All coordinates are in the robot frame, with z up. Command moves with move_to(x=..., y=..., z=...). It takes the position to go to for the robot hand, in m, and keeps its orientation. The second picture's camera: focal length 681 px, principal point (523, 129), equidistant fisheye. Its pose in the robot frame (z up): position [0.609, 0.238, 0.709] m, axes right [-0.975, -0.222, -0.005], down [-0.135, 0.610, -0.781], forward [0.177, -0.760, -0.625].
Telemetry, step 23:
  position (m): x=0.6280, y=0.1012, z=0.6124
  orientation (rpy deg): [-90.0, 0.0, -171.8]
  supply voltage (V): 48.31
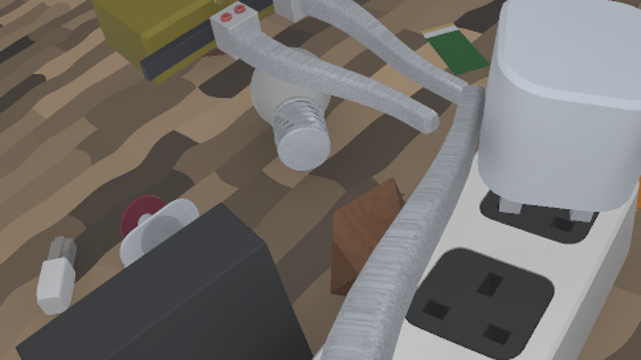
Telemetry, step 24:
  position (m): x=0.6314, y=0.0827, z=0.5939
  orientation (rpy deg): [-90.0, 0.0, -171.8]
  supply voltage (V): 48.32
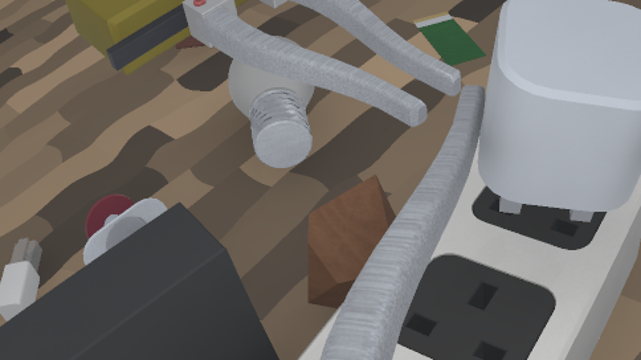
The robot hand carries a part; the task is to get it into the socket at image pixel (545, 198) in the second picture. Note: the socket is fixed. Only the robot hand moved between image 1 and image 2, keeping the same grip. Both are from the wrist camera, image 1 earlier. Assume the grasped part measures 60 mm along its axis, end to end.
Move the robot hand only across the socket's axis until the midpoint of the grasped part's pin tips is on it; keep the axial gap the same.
move_to(x=0.6322, y=0.0761, z=0.5939)
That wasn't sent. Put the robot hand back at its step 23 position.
move_to(x=0.6280, y=0.1012, z=0.6124)
